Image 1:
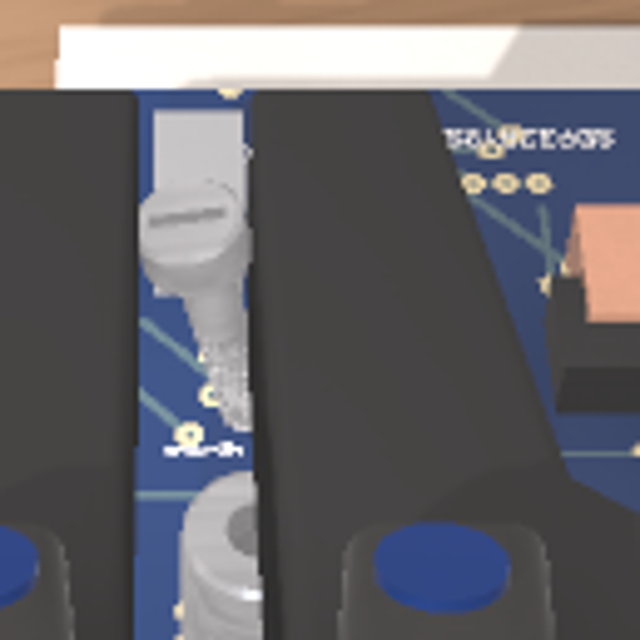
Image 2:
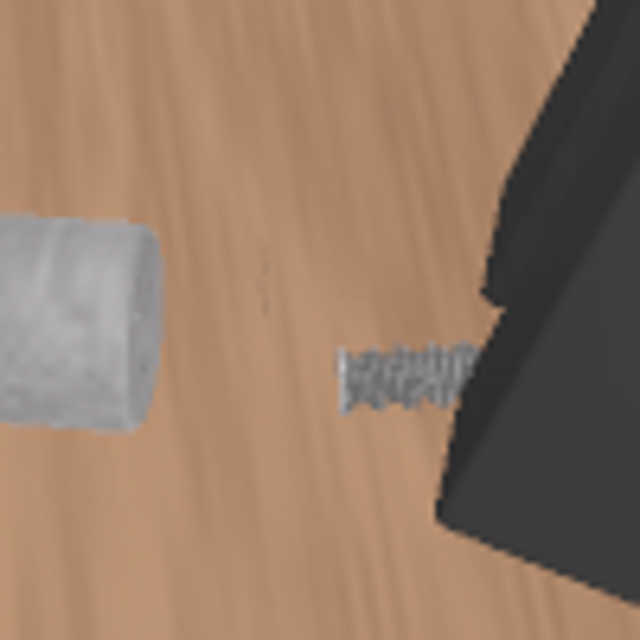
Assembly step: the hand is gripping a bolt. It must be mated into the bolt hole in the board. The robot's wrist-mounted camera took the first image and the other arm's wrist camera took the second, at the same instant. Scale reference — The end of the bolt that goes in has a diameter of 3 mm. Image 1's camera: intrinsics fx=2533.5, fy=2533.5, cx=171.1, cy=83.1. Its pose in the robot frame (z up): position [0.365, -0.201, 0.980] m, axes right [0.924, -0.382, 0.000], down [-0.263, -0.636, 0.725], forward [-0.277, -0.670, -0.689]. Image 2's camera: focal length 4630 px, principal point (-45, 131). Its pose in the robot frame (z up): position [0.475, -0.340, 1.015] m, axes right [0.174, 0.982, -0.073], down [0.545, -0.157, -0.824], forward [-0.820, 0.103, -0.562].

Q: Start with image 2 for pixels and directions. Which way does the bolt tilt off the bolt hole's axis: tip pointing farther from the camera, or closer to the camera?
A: Closer
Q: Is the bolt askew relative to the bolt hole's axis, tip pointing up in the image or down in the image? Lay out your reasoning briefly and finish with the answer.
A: Tip at (338, 381)
10 mm back along its center line: (581, 367)
If it were straight, that would be at (581, 399)
The difference has a component of 32.8 px up in the image
At about 24.43 px/mm, that's 32.8 / 24.43 = 1.3 mm
Its back end leans asin(1.3 / 10) = 7° that way, so its tip points down in the image
=> Down
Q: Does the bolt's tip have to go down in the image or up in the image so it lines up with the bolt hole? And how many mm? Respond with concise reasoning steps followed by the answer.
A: Tip at (338, 381), bolt hole at (146, 328)
Gap along the axis ≈ 7.8 mm
Pushed straight in, it lands at (152, 367)
Its miss has a component of 38.3 px down in the image
Scale that way ≈ 24.17 px/mm
Offset = 38.3 / 24.17 = 1.6 mm
=> Up, 1.6 mm
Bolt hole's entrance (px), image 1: (259, 529)
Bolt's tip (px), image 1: (248, 409)
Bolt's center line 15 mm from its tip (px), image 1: (193, 238)
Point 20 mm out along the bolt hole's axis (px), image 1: (269, 307)
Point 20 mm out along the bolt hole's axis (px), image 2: (634, 364)
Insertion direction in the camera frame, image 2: [-0.97, -0.06, 0.22]
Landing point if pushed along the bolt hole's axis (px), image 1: (245, 491)
